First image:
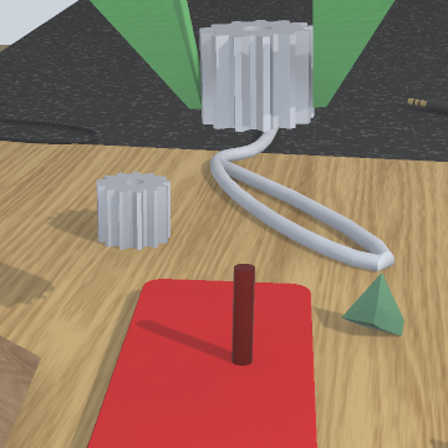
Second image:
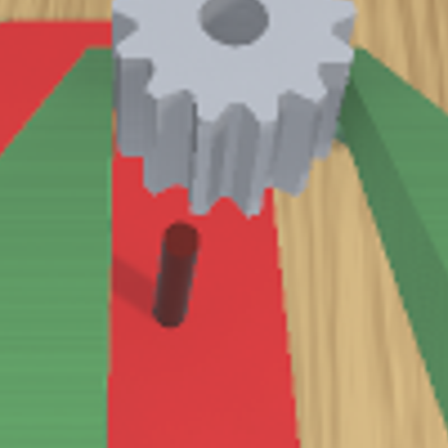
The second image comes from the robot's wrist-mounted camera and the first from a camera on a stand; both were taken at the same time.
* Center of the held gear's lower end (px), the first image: x=257, y=118
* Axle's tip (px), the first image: x=244, y=267
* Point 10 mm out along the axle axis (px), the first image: x=245, y=232
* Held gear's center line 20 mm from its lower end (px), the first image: x=256, y=39
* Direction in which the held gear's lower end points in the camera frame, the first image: [0.04, 0.92, 0.38]
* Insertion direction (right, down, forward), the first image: [0.01, 0.92, 0.38]
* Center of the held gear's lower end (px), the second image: x=222, y=117
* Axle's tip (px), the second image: x=181, y=239
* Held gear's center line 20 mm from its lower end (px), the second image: x=232, y=30
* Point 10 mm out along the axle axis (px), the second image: x=186, y=210
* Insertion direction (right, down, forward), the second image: [-0.04, 0.62, 0.79]
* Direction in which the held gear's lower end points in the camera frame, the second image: [0.00, 0.62, 0.79]
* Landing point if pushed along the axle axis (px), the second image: x=197, y=255
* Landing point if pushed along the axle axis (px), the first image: x=252, y=271
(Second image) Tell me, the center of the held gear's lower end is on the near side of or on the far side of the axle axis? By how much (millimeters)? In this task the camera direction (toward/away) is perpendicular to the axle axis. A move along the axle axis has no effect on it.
Near side, 2.2 mm
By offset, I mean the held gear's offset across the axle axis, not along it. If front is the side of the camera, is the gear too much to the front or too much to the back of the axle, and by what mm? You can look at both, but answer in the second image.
Too much to the front, 2.2 mm.
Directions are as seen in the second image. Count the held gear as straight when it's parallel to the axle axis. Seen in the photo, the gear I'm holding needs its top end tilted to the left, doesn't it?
No
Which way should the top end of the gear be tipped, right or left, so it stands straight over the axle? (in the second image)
It should be tipped right.
